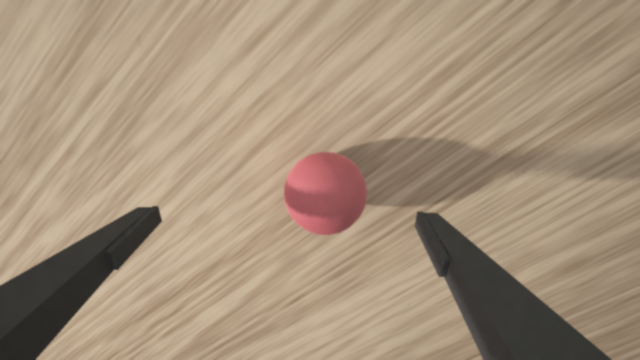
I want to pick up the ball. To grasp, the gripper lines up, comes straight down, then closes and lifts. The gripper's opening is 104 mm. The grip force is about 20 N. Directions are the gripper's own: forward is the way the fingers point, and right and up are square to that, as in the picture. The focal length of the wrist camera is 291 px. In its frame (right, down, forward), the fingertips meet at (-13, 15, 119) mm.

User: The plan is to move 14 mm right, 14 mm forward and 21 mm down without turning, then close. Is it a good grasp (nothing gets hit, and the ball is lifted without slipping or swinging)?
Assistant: No.
